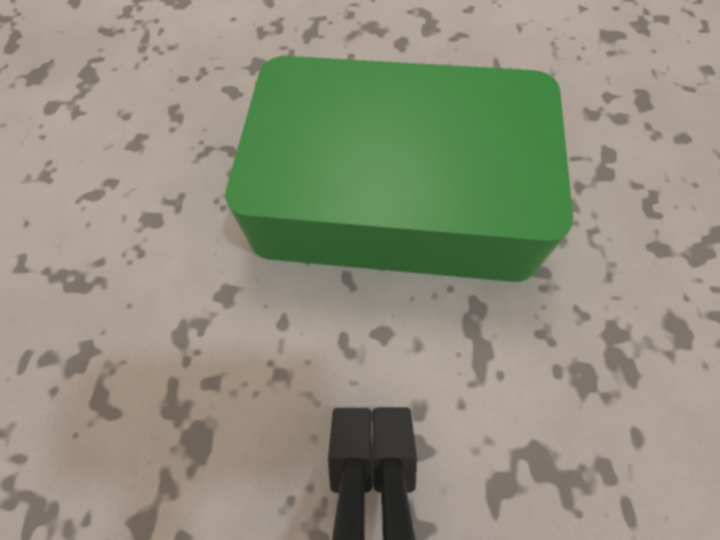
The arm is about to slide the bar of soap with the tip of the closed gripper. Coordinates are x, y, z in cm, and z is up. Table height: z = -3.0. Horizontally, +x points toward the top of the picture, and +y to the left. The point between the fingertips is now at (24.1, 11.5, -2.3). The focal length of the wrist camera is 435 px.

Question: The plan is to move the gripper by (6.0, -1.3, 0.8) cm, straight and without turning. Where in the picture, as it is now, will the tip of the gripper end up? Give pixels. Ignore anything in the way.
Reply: (414, 202)

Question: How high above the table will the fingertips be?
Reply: 1.5 cm

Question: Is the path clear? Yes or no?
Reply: No
